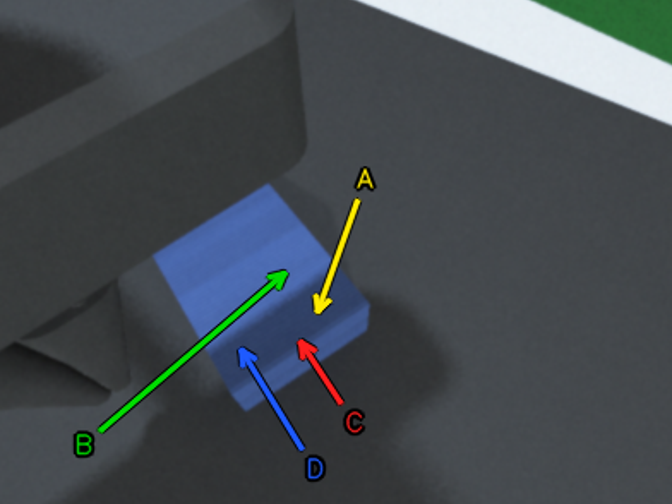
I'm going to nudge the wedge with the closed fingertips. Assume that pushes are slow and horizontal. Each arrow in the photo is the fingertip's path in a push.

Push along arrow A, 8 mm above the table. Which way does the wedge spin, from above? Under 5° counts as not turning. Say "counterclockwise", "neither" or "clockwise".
clockwise
